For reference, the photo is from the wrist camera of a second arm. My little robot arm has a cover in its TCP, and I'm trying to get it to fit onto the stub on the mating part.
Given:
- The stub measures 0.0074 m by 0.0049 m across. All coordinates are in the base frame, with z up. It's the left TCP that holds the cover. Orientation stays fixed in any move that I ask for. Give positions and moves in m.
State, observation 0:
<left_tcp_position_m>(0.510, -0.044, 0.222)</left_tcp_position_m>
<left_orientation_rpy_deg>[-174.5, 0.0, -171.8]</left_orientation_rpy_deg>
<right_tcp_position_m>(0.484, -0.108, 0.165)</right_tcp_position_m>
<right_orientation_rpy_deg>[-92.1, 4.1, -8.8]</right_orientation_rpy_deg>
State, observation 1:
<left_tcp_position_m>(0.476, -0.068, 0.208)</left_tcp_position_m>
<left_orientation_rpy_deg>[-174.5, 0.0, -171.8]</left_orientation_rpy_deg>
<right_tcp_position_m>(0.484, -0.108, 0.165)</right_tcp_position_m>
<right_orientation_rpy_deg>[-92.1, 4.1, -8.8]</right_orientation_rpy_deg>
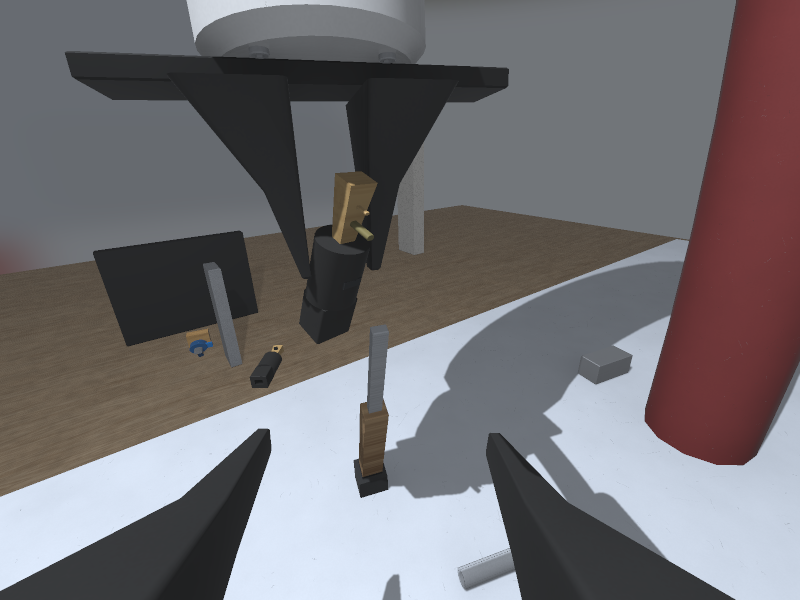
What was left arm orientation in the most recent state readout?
[-174.5, 0.0, -171.8]

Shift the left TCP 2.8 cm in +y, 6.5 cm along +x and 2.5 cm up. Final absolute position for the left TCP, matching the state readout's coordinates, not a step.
(0.541, -0.040, 0.233)
